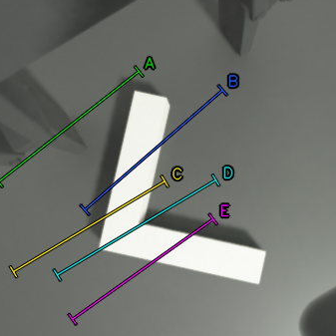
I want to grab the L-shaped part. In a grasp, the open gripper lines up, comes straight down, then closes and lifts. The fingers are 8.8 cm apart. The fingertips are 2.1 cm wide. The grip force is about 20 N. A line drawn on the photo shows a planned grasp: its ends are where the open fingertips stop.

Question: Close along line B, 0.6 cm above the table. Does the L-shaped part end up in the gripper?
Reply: Yes
